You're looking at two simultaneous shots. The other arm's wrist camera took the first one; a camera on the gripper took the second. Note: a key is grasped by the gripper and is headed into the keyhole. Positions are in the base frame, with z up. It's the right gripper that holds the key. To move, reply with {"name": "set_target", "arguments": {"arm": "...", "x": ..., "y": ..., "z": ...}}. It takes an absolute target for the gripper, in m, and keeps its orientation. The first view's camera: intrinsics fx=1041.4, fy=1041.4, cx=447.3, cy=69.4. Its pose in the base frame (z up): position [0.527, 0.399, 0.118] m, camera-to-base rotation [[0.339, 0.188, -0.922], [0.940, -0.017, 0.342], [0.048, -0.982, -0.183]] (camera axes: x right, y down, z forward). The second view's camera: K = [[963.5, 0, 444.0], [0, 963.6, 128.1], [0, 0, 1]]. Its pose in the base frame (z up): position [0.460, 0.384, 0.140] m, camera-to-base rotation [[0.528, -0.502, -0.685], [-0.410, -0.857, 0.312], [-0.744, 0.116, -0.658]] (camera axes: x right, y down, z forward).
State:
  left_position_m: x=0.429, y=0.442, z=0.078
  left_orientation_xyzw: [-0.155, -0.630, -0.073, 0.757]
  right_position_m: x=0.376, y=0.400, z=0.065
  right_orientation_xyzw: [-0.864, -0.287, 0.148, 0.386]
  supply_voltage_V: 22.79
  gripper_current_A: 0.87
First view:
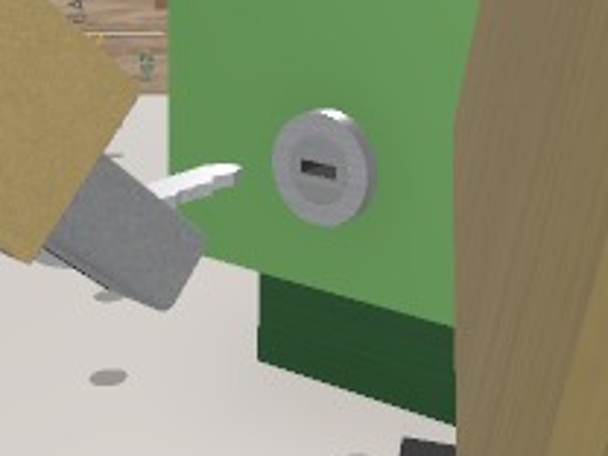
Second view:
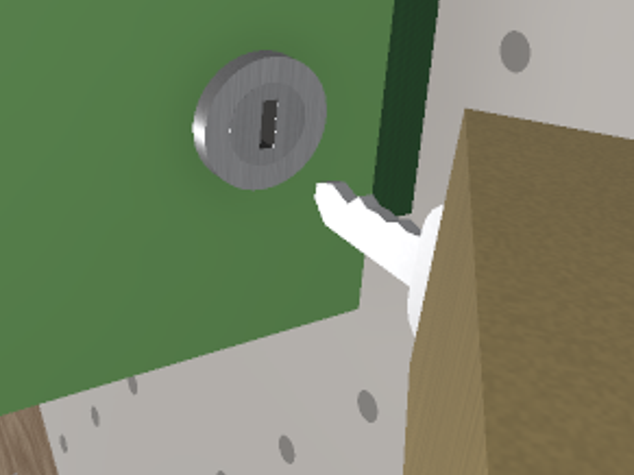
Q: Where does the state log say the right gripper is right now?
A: x=0.376, y=0.400, z=0.065
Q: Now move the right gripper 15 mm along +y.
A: {"name": "set_target", "arguments": {"arm": "right", "x": 0.376, "y": 0.415, "z": 0.065}}
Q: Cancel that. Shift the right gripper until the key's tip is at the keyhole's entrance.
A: {"name": "set_target", "arguments": {"arm": "right", "x": 0.364, "y": 0.417, "z": 0.061}}
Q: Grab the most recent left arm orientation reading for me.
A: [-0.155, -0.630, -0.073, 0.757]
